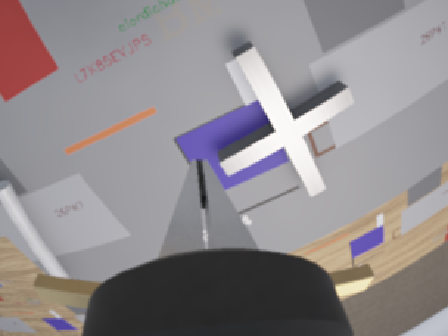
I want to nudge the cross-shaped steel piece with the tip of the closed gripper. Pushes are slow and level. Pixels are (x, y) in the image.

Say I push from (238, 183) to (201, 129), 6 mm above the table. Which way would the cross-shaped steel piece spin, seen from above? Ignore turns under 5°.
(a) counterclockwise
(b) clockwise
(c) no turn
b
